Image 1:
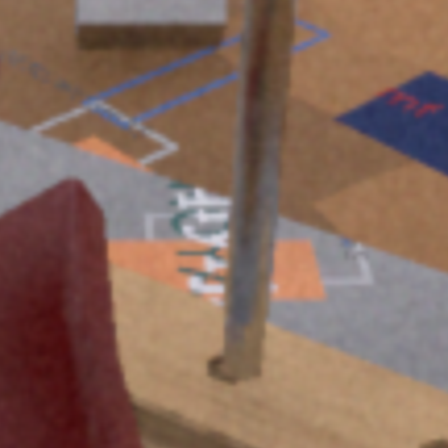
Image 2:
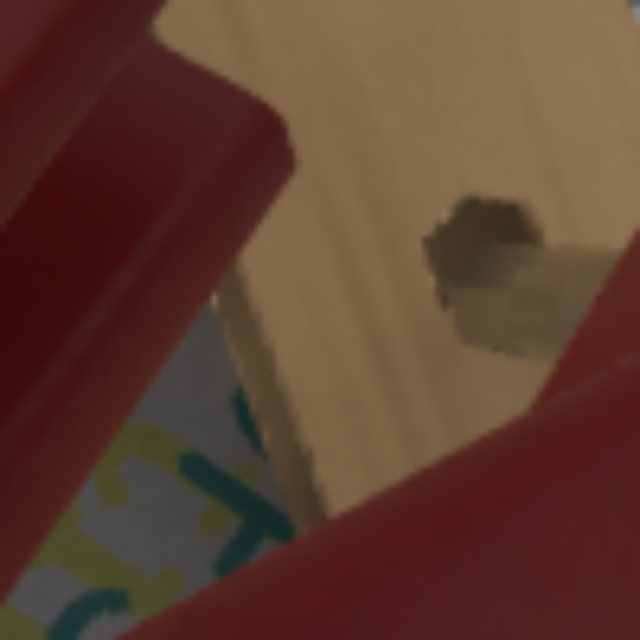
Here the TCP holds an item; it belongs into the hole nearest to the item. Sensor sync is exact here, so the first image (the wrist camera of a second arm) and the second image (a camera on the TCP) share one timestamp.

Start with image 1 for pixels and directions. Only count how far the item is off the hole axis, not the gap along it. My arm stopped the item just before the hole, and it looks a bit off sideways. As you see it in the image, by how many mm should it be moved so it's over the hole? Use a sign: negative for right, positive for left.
+1.6 mm
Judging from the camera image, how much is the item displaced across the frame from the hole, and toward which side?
1.6 mm toward the right
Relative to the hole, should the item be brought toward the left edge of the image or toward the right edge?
It should be brought toward the left edge.
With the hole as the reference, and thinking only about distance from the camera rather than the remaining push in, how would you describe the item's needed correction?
Further from the camera
